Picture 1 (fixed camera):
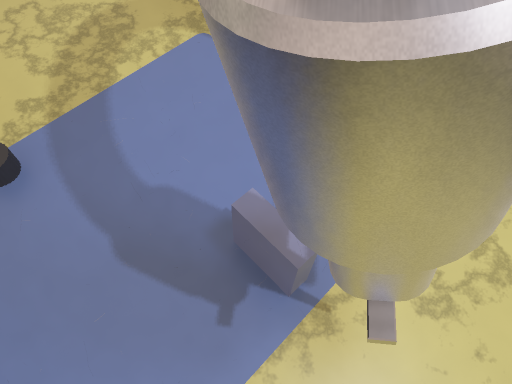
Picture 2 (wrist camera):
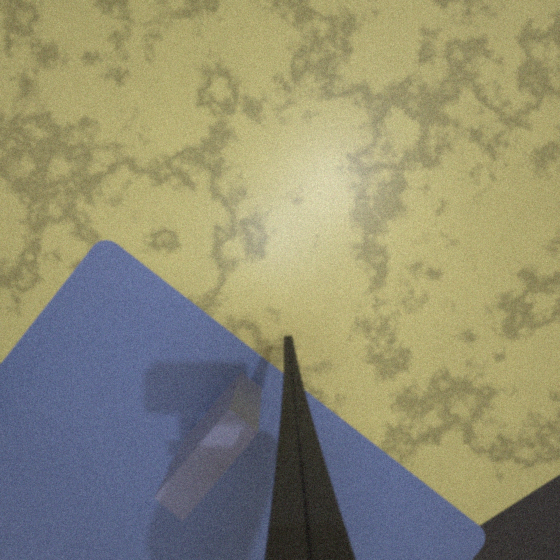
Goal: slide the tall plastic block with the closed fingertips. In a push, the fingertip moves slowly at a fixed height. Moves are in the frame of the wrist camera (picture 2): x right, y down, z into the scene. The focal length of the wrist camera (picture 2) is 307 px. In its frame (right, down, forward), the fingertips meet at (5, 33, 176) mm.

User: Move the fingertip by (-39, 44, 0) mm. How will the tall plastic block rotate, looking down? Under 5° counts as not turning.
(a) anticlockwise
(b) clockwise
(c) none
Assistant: a
